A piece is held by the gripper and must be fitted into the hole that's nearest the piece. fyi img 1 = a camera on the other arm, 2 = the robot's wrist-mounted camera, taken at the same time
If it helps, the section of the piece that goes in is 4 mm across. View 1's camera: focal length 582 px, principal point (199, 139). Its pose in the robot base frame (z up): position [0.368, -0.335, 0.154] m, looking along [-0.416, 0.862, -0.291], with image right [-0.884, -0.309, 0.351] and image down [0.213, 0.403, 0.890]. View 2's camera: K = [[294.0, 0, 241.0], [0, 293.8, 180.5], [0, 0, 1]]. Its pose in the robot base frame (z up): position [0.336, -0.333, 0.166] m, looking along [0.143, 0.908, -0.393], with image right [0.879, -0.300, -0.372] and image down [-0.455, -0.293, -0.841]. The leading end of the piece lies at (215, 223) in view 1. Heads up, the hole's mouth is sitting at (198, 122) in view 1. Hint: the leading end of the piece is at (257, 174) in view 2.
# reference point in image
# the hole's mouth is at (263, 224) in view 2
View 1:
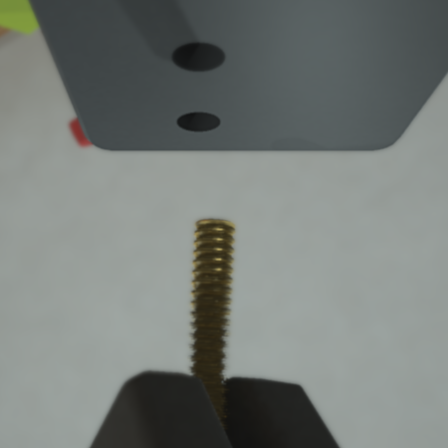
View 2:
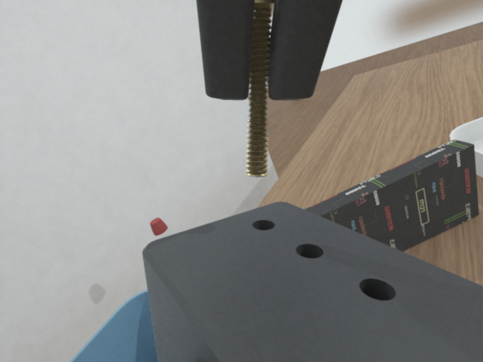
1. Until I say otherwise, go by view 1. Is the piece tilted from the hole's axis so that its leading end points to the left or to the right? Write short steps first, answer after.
Leading end at (215, 223)
10 mm back along its center line: (209, 338)
If it were straight, that would be at (216, 338)
The difference has a component of 7.3 px to the left
At about 11.84 px/mm, that's 7.3 / 11.84 = 0.6 mm
Its back end leans asin(0.6 / 10) = 3° that way, so its leading end points to the right
So: Right
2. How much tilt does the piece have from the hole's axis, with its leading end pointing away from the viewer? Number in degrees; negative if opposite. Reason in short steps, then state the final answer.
Leading end at (215, 223)
10 mm back along its center line: (209, 338)
If it were straight, that would be at (216, 338)
The difference has a component of 0.6 px away from the viewer
At about 1.35 px/mm, that's 0.6 / 1.35 = 0.4 mm
Its back end leans asin(0.4 / 10) = 2° that way, so its leading end points toward the viewer
So: -2
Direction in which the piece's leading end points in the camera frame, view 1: [0.06, -0.92, 0.38]
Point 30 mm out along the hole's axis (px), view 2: (264, 55)
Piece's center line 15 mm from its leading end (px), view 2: (258, 86)
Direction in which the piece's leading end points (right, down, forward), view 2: [0.00, 0.97, 0.24]
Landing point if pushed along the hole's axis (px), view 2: (257, 227)
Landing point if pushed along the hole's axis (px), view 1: (214, 122)
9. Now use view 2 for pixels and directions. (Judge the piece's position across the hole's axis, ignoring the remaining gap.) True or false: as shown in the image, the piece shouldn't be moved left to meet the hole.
True
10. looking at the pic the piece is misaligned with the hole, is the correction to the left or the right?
to the right
